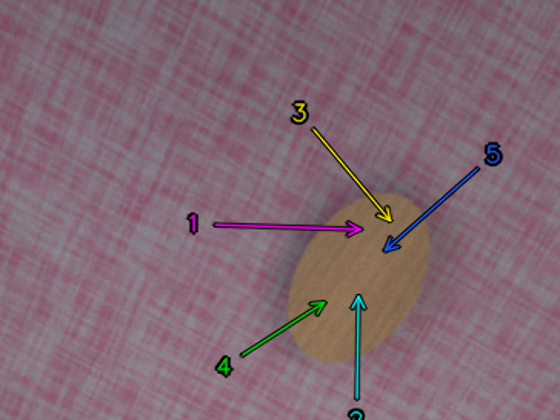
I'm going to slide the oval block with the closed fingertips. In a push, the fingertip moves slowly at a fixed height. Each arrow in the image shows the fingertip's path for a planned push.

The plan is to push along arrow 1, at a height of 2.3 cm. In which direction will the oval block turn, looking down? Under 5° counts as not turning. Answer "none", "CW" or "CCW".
CW
